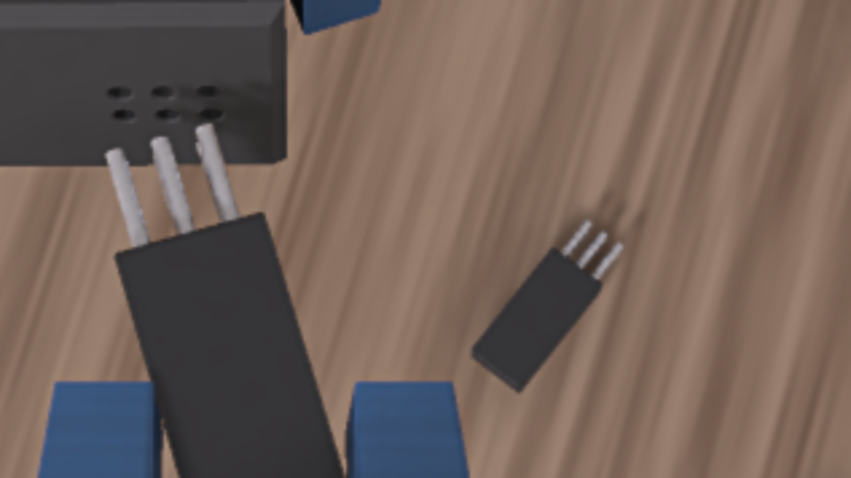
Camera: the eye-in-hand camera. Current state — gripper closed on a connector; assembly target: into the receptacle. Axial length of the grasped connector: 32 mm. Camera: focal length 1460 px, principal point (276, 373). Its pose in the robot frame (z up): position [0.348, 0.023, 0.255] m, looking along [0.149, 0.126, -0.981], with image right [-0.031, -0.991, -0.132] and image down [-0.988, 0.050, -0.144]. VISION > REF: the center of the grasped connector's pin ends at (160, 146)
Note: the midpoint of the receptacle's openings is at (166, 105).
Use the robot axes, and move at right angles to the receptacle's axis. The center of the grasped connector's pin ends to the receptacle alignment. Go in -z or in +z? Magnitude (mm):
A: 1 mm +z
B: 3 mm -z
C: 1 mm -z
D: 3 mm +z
B
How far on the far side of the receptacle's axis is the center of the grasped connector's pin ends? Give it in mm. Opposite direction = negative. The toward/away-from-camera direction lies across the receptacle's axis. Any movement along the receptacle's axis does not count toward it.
-4
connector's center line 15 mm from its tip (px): (215, 332)
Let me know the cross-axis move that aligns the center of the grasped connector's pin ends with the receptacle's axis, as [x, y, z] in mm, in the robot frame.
[-0.7, 0.4, -3.4]
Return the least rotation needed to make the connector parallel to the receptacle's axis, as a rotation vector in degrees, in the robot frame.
[-3, 14, -15]
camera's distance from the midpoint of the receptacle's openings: 11.9 cm
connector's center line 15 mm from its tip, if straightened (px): (155, 329)
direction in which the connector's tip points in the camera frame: [-0.29, -0.95, 0.13]
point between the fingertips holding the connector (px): (254, 409)
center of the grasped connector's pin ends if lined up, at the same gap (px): (164, 168)
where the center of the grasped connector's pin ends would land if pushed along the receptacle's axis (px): (162, 81)
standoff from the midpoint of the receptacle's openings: 6 mm
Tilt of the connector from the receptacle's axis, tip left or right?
left
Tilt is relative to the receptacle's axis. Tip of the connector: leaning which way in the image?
Left
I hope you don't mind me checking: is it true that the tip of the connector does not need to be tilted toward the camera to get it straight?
Yes
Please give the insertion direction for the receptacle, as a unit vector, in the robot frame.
[0.98, 0.00, -0.20]
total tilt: 21°
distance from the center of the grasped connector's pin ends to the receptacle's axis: 4 mm
